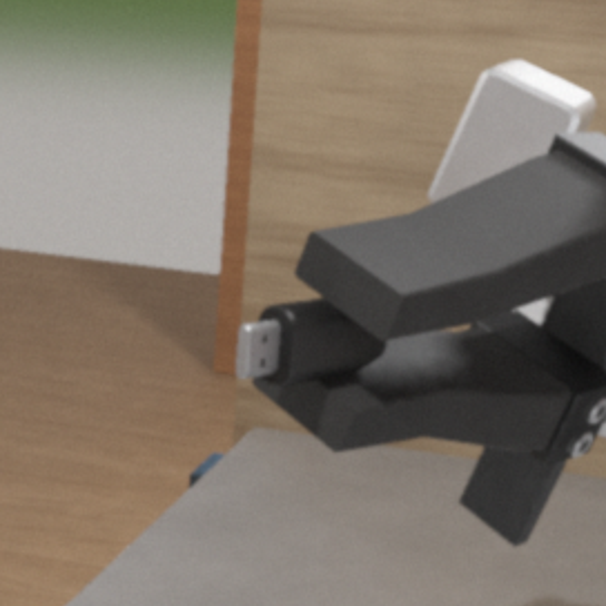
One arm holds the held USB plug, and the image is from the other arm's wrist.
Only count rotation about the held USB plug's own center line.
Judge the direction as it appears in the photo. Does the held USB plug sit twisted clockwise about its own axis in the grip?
No
